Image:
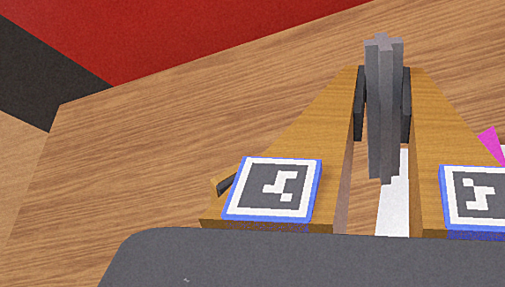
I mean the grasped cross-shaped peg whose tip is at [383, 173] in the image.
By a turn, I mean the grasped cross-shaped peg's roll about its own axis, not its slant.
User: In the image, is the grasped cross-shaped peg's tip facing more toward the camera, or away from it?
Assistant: Away
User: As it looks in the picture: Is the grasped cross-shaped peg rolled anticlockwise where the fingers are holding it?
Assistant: Yes
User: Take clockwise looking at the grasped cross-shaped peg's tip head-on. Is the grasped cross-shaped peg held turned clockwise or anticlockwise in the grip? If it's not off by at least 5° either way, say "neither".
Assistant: Clockwise
